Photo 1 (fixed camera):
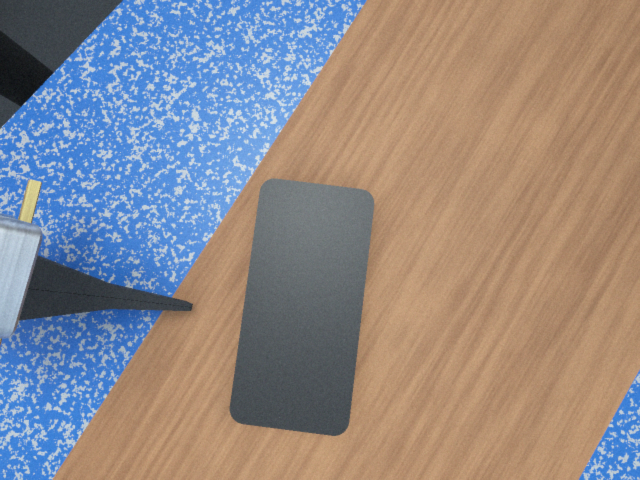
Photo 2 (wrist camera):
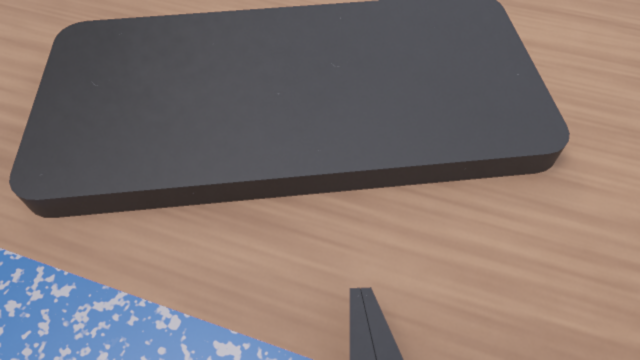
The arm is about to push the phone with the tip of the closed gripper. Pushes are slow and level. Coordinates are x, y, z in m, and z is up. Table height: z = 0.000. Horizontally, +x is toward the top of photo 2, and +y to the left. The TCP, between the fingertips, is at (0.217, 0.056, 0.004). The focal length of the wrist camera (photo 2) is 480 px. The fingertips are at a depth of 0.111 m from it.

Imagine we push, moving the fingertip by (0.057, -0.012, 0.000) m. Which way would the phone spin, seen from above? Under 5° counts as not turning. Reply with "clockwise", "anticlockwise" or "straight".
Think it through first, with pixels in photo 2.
The push goes from (359, 305) to (390, 120).
In photo 2, it goes mostly up.
The center of mass is at (291, 90).
The push's line passes right of the center of mass.
Pushing up, right of the center of mass, turns it counterclockwise.
Answer: anticlockwise

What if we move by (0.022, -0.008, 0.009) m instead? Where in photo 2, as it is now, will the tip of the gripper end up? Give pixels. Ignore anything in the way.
(390, 204)

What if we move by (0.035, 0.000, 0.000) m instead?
(353, 180)

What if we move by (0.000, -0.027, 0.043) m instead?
(546, 205)

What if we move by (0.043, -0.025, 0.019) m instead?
(456, 109)
